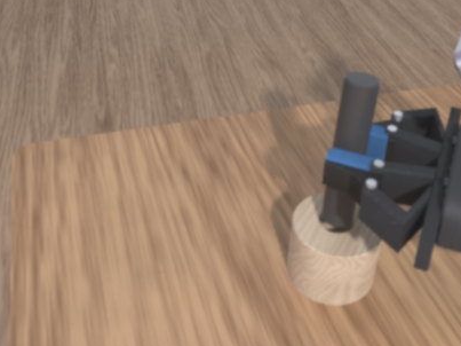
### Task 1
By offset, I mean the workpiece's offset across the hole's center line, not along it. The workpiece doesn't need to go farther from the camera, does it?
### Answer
Yes, it does.
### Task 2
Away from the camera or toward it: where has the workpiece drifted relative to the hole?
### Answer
Toward it
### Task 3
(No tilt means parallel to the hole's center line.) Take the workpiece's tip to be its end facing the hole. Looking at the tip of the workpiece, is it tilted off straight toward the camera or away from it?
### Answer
Toward
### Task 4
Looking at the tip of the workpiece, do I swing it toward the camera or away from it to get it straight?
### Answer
Away
